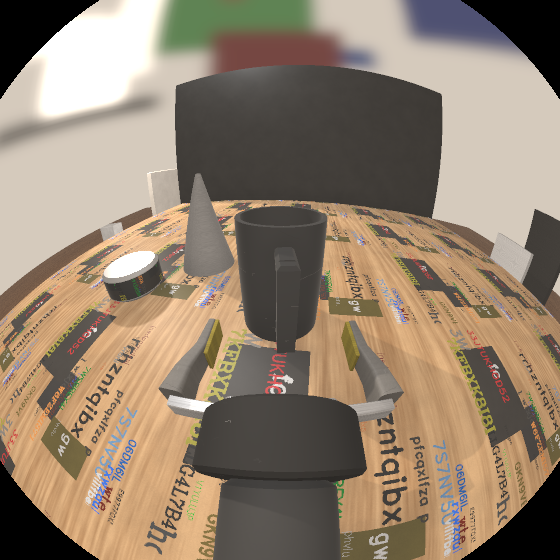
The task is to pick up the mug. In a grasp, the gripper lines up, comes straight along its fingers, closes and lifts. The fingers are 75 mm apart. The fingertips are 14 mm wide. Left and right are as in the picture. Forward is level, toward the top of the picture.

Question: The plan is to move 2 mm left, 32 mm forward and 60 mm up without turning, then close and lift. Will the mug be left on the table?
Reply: Yes.

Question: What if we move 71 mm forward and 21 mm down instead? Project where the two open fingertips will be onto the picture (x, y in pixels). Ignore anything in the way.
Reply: (241, 290) and (321, 292)

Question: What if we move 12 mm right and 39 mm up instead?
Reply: (231, 271) and (376, 274)

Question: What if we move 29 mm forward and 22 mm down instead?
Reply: (233, 322) and (329, 323)

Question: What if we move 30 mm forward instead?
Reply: (230, 299) and (333, 300)
